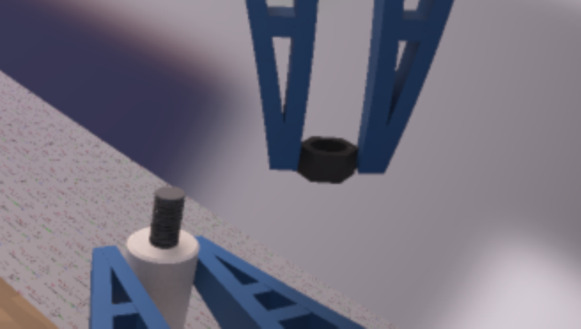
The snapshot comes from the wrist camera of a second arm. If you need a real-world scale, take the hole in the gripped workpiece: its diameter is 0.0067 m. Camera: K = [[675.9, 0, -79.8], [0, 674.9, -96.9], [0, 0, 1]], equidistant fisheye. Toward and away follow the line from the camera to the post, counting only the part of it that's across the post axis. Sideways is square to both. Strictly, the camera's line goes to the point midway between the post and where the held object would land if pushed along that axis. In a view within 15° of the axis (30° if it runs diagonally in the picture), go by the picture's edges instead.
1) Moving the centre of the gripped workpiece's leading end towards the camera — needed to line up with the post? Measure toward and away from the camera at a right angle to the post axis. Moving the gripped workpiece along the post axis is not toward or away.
No
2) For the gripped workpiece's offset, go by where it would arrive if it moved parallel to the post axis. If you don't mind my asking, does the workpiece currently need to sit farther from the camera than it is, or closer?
farther
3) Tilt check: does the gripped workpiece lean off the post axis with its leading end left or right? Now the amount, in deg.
0°
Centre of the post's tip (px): (170, 192)
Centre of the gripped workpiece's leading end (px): (324, 173)
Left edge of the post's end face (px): (155, 190)
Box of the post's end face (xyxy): [154, 185, 185, 199]
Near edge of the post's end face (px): (167, 199)
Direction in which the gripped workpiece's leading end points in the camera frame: [-0.03, 1.00, 0.00]
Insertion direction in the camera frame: [0.00, 1.00, 0.03]
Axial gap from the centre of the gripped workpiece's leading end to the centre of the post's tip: 0.008 m
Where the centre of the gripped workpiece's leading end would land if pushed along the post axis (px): (316, 213)
